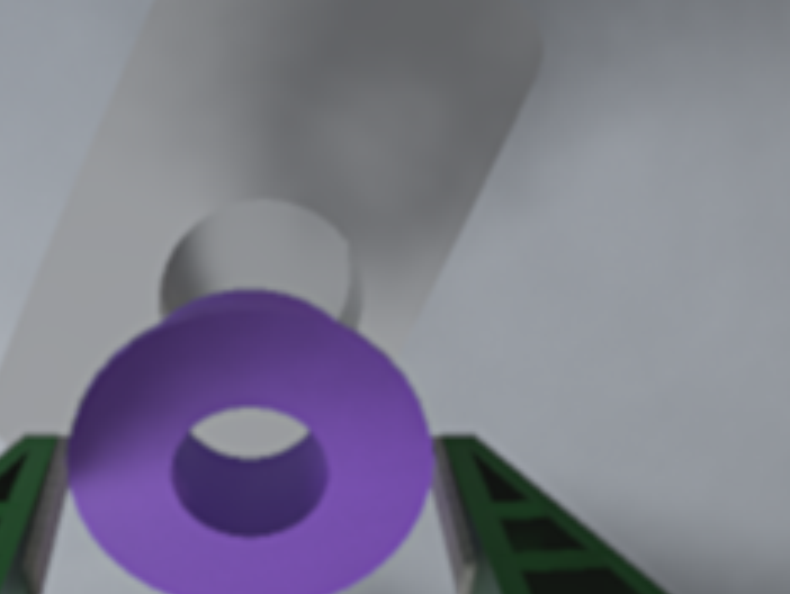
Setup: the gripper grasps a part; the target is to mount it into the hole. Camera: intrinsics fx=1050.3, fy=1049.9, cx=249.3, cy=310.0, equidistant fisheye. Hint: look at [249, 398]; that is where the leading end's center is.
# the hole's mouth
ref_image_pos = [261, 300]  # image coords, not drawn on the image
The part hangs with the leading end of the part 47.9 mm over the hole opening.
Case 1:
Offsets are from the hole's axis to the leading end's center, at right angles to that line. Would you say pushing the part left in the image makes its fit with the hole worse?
Yes
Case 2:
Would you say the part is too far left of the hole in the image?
Yes
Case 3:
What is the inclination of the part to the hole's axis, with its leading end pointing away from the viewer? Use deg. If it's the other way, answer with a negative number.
-8
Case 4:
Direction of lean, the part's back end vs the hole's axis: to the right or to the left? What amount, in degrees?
left, 6°
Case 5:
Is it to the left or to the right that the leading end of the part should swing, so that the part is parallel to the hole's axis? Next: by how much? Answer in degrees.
left, 6°
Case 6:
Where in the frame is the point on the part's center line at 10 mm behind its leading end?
[249, 437]
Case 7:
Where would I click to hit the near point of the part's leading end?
[221, 291]
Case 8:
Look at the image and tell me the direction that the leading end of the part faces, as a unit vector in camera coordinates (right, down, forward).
[0.00, -0.44, 0.90]
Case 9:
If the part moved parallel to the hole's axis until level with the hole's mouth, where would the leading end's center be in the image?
[232, 303]
